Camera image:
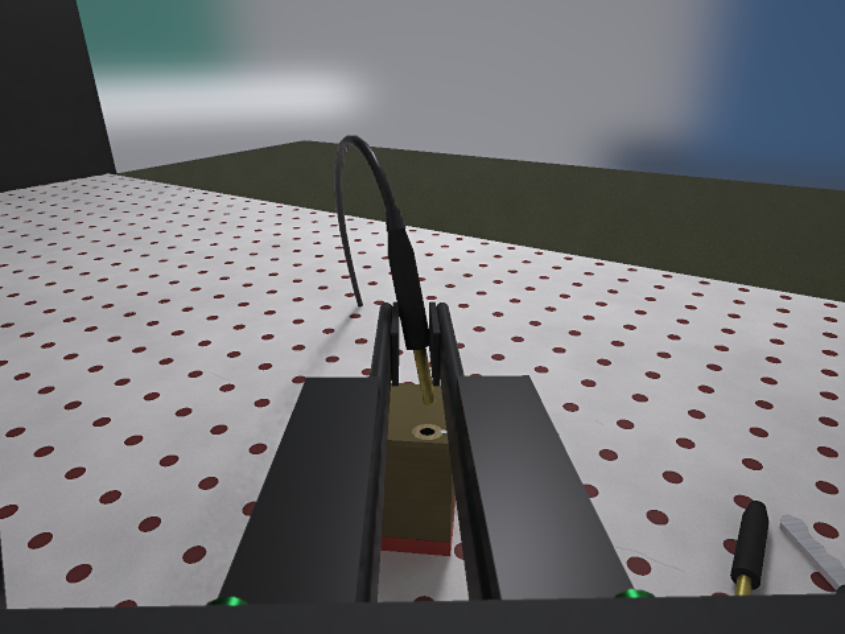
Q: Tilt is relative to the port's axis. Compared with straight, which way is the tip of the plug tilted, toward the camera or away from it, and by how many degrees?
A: Toward the camera, 11.0°
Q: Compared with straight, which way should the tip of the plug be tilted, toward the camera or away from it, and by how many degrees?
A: Away from the camera, 11.0°
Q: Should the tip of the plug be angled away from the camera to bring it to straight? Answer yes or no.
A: yes
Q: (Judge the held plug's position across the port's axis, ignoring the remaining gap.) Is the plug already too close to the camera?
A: Yes
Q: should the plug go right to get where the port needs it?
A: no
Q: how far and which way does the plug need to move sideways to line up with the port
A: 0.7 mm left
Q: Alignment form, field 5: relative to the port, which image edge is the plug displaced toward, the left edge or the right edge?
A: Right edge
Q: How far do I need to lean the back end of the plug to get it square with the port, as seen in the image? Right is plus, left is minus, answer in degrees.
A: 11.1°
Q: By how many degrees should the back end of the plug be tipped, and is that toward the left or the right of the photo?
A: 11.1°, toward the right.
